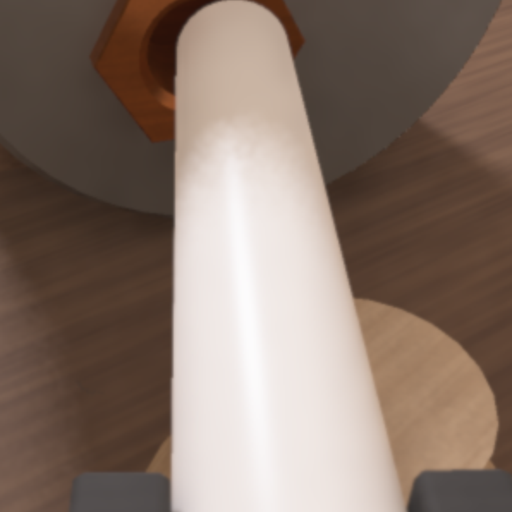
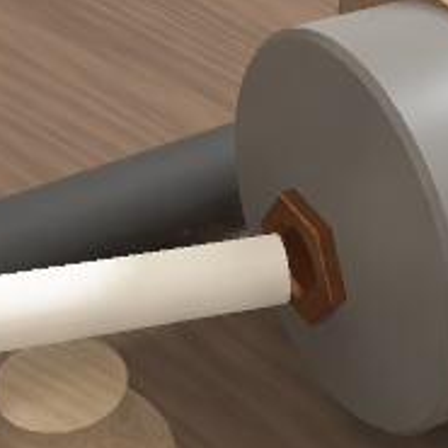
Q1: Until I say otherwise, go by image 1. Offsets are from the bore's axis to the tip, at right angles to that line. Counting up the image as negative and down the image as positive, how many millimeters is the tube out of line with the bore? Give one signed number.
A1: -2.6 mm
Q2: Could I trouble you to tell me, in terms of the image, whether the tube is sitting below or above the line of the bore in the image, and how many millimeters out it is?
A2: Above, 2.6 mm
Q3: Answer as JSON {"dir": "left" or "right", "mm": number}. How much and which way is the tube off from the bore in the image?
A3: {"dir": "right", "mm": 3.2}
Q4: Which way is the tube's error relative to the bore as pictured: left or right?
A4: Right
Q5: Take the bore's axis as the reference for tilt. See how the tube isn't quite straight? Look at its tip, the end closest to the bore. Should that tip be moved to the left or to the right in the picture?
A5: Left
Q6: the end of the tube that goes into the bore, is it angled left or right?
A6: right
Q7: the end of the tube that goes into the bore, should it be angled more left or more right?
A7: left
